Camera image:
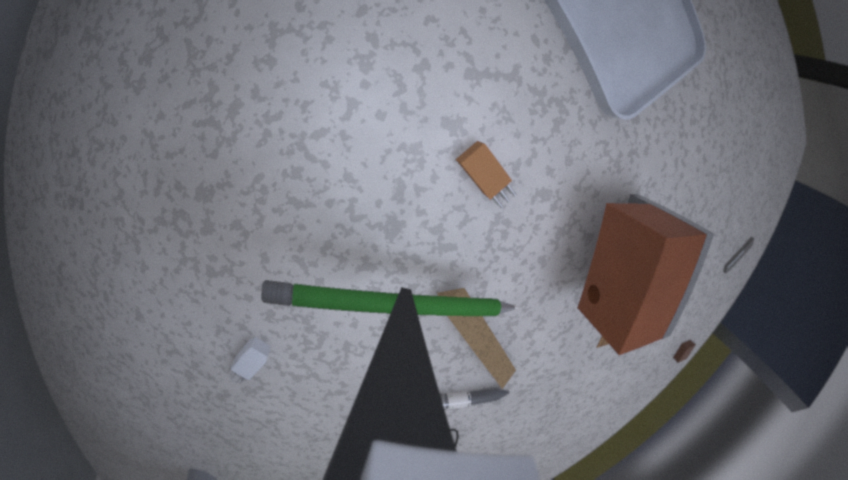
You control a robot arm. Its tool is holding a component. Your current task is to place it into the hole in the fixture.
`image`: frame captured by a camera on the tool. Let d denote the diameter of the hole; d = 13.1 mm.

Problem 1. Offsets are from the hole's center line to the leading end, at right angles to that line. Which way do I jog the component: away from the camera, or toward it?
toward
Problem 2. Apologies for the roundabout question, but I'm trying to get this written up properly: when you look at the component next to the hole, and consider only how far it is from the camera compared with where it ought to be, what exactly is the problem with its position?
It's too far from the camera
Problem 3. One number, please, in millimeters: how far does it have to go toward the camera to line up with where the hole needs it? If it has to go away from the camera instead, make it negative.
+4.4 mm
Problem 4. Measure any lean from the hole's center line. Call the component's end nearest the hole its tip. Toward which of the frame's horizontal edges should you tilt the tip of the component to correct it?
Toward the top edge
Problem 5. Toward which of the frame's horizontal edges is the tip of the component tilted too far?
Toward the bottom edge
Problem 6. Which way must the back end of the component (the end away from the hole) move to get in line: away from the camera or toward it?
Away from the camera
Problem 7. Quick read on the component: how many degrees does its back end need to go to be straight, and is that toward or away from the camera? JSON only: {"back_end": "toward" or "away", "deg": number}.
{"back_end": "away", "deg": 15.4}
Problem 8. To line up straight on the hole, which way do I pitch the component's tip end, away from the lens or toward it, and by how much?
Toward the lens, 15.4°
